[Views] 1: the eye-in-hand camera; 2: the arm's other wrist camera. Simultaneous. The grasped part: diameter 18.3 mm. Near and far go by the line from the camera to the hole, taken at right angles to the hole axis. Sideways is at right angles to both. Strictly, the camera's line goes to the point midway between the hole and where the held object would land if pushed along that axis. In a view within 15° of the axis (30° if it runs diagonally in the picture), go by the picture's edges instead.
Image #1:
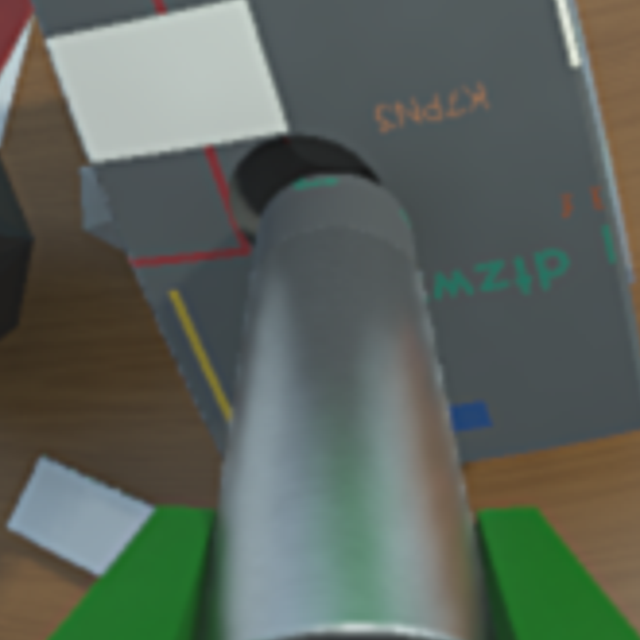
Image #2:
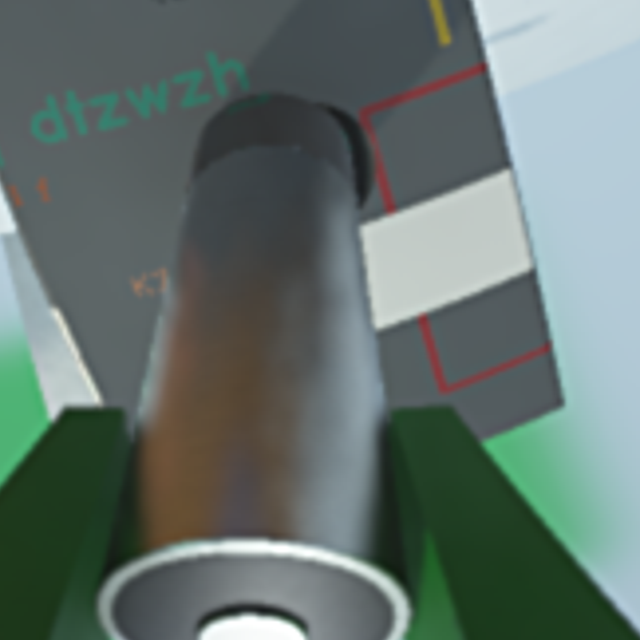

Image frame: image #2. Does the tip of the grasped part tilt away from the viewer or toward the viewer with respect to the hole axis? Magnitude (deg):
toward, 1°

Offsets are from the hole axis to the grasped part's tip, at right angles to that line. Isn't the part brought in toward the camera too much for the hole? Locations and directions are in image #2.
Yes

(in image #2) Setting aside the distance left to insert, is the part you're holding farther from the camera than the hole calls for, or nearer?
Nearer

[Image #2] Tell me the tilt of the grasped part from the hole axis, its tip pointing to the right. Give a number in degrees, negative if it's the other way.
10
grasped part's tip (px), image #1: (334, 240)
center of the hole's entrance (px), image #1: (306, 204)
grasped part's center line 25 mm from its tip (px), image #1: (337, 360)
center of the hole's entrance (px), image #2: (299, 173)
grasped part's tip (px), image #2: (272, 160)
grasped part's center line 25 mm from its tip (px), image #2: (268, 279)
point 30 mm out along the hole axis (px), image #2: (357, 297)
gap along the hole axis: 2.6 mm
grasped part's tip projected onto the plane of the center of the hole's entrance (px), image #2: (269, 152)
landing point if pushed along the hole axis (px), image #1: (337, 229)

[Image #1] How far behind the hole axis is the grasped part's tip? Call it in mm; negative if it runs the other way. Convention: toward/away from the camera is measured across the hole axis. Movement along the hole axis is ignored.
2.1

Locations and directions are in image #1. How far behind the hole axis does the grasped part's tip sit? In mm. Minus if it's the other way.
2.1

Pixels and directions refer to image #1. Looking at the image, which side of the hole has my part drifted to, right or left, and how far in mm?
Right, 4.5 mm

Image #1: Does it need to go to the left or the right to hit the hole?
left
